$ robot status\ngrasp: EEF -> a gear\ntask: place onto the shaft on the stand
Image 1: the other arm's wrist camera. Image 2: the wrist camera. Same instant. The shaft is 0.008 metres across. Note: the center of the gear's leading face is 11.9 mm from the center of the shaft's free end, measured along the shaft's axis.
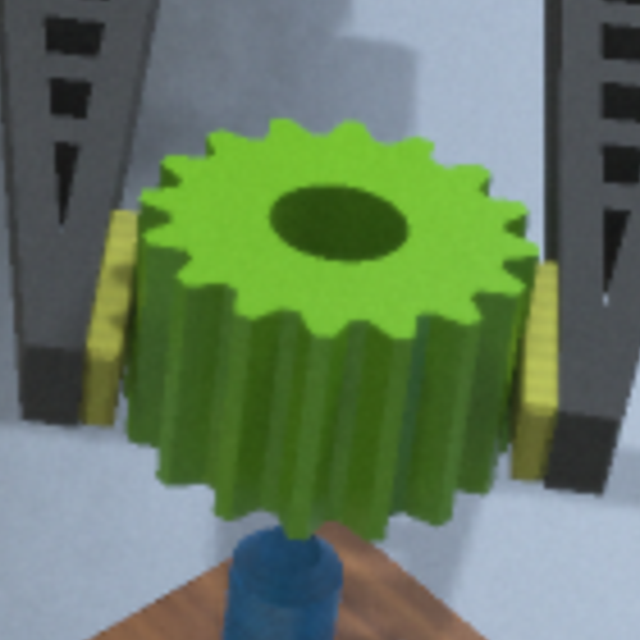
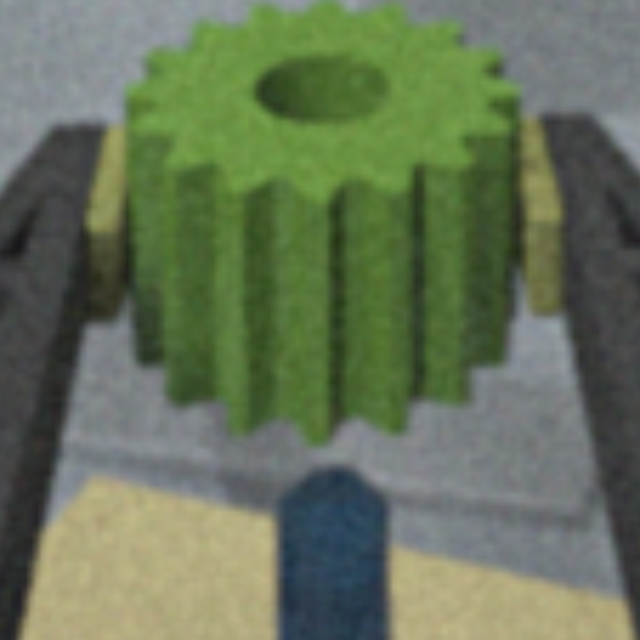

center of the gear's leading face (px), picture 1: (314, 419)
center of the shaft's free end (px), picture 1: (289, 549)
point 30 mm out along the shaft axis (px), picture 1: (332, 217)
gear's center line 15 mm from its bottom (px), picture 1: (337, 235)
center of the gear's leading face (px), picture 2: (323, 313)
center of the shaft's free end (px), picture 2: (332, 484)
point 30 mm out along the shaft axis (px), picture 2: (329, 41)
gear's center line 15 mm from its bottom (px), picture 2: (322, 102)
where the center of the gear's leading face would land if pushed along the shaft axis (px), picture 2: (324, 489)
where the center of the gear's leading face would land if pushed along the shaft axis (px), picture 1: (297, 544)

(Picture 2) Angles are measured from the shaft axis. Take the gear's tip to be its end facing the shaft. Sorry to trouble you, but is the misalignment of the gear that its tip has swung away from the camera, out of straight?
Yes

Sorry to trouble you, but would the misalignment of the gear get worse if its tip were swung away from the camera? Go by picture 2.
Yes

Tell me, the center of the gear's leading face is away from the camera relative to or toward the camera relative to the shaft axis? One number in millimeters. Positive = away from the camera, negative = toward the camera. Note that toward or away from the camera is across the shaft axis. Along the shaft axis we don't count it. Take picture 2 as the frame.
-0.6

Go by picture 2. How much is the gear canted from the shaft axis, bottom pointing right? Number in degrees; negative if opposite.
0
